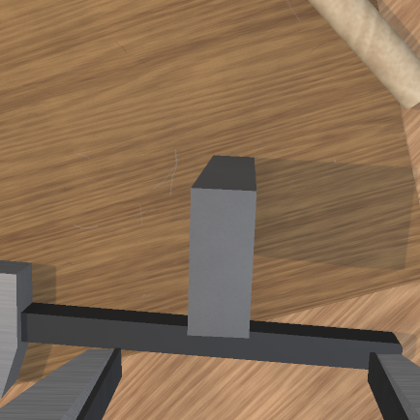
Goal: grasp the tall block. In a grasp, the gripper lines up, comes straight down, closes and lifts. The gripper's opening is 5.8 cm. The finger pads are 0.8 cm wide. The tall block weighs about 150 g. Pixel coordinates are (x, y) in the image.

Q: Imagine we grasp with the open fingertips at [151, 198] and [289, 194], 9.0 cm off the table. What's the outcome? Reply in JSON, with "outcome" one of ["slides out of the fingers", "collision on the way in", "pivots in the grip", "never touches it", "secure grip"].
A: {"outcome": "secure grip"}
